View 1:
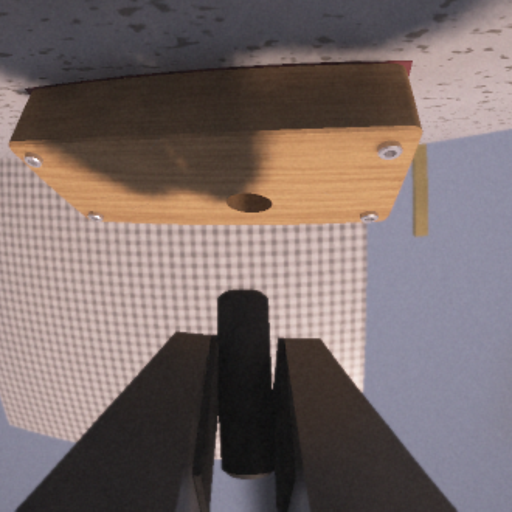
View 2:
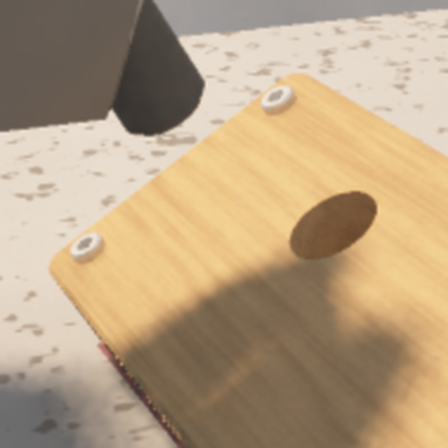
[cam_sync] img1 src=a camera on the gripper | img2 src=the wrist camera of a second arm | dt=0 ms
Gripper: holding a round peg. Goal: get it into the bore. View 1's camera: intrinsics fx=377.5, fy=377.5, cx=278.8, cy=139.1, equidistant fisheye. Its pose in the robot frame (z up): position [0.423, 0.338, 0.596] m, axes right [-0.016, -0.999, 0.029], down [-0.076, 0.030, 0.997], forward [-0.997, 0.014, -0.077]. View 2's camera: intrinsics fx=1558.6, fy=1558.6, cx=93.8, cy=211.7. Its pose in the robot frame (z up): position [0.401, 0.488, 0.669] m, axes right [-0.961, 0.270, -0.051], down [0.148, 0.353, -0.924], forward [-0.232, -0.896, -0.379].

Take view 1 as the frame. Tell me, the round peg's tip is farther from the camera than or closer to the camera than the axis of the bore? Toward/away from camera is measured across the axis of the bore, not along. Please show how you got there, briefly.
View 1: tip at (242, 292), bore at (249, 203)
View 2: tip at (170, 114), bore at (332, 224)
Let g be the gap along the axis, d the offset away from view 1's camera, and s the offset to the right in view 1
s ≈ -0.3 mm
In view 1 it looks 16.6 mm out along the axis: 0.91 g + 0.41 d = 16.6
In view 2 it looks -7.8 mm across the axis (right is positive): 1.0 d - 0.03 s = -7.8
Solving: g = 21.8 mm, d = -7.8 mm
So: Closer
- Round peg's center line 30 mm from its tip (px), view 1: (248, 454)
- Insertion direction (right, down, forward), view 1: [0.02, -0.83, 0.56]
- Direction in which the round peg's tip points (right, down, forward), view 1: [-0.05, -0.83, 0.56]
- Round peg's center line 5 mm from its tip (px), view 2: (145, 75)
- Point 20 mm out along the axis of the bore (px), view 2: (244, 83)
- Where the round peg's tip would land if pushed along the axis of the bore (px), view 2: (271, 265)
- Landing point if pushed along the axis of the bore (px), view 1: (248, 187)
